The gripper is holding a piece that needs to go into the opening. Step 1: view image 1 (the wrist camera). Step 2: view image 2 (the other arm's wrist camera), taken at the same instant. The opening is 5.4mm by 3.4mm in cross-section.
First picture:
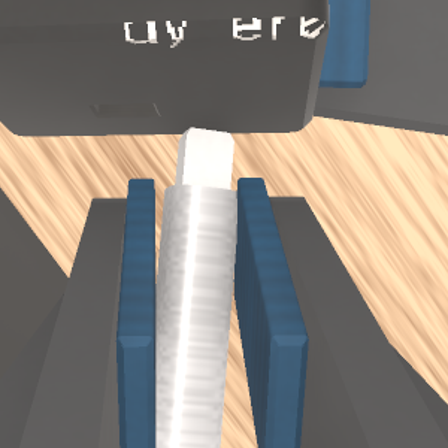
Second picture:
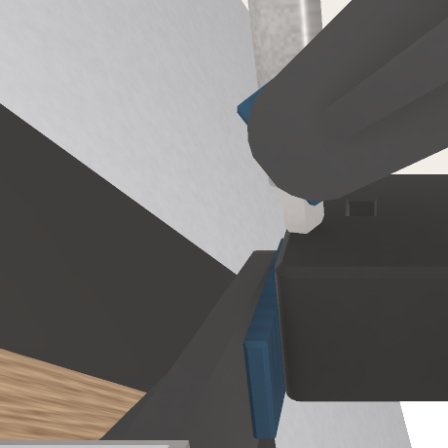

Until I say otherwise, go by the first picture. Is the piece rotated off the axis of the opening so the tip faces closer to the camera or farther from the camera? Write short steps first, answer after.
If it were straight, the piece would be seen about 75° from end-on
It's seen about 77° from end-on
Its tail end leans 77 - 75 = 2° farther from the camera, so its tip points closer to the camera
=> Closer
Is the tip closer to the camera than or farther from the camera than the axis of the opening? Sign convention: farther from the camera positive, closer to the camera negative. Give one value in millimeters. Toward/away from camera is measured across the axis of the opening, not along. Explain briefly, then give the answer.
The first picture: tip at (207, 132), opening at (125, 110)
The second picture: tip at (305, 227), opening at (361, 207)
Let g be the gap along the axis, d the offset away from the first picture's camera, and s the offset to the right in the first picture
s ≈ 7.6 mm
In the first picture it looks 1.8 mm out along the axis: 0.96 g + 0.29 d - 0.01 s = 1.8
In the second picture it looks -6.6 mm across the axis (right is positive): -0.99 d - 0.13 s = -6.6
Solving: g = 0.2 mm, d = 5.7 mm
=> 5.7
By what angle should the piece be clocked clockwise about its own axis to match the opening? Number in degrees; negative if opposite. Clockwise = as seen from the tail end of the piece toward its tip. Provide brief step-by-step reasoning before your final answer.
Across its tip, its midline runs from (187, 129) to (226, 135)
Matched to the opening, that would run from (186, 131) to (227, 133)
So it's rolled about 21° clockwise
=> -21
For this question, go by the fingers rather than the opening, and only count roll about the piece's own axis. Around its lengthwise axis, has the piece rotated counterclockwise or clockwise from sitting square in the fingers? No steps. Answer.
Clockwise
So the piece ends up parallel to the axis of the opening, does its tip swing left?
Yes
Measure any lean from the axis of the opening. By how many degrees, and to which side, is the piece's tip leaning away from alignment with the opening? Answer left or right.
4 degrees, right
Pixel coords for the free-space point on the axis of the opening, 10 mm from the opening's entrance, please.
(122, 220)
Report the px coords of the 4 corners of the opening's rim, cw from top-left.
(92, 105), (152, 104), (156, 115), (99, 116)
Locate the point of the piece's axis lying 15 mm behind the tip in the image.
(194, 288)
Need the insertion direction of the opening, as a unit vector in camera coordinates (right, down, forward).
[0.02, -0.99, 0.16]
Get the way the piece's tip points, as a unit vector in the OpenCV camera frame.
[0.09, -0.99, 0.11]
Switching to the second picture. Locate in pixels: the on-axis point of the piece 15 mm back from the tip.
(293, 96)
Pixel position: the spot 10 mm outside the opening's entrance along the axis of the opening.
(360, 130)
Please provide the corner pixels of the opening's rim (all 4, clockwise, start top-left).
(348, 199), (374, 199), (374, 215), (347, 215)
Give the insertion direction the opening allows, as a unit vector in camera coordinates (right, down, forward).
[0.00, 0.88, 0.47]
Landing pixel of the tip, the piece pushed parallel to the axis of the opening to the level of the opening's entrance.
(305, 229)
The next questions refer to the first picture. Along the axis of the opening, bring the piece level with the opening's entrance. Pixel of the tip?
(207, 129)
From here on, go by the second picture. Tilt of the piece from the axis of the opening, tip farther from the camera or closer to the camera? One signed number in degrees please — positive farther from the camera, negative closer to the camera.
-4
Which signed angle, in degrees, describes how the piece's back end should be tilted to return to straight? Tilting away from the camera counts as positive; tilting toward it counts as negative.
-4°
